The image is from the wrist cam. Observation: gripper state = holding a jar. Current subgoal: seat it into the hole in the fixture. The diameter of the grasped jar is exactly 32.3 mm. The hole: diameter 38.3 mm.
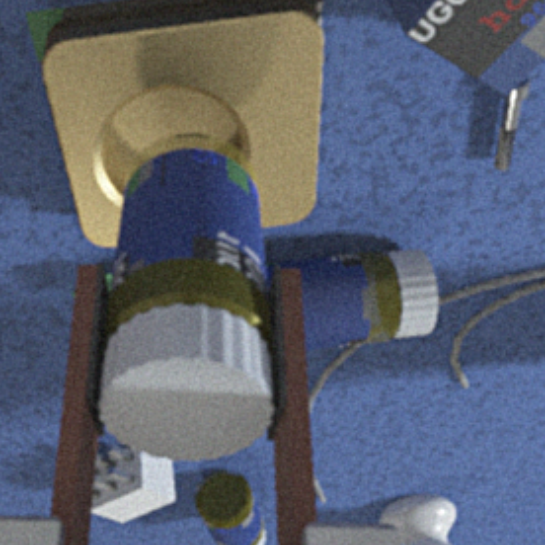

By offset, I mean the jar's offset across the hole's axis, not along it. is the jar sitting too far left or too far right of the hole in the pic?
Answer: too far right
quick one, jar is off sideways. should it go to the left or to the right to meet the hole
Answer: to the left
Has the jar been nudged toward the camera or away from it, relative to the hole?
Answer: Toward it
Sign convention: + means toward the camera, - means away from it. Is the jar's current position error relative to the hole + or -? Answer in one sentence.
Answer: The error is +.
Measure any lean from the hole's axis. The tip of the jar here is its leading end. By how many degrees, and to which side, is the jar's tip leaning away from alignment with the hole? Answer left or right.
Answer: 6 degrees, right
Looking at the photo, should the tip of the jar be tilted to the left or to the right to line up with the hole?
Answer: To the left.
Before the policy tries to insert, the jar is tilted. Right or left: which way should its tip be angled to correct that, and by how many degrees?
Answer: Left, 6 degrees
